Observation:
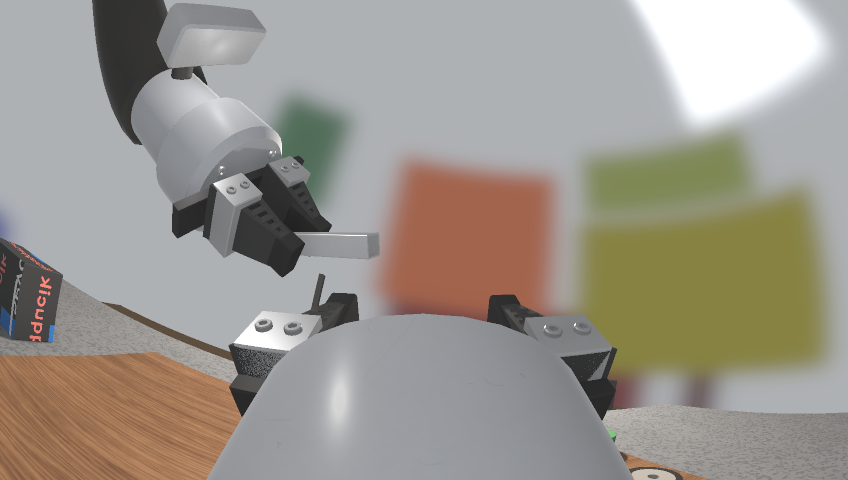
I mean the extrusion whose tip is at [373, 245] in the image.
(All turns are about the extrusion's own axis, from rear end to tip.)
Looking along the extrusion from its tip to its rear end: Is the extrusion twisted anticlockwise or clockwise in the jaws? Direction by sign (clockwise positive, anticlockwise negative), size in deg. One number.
+17
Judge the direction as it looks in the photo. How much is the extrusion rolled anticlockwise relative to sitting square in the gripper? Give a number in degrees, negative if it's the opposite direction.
-17
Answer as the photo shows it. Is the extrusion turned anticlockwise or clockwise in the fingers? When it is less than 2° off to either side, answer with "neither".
clockwise
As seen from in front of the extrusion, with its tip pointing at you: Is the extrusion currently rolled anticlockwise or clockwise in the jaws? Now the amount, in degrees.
clockwise, 17°
